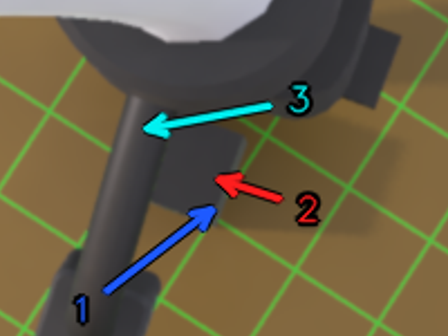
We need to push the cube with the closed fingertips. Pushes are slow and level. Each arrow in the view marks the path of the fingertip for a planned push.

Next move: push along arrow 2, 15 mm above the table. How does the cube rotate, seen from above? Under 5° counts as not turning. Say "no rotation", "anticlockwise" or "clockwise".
no rotation
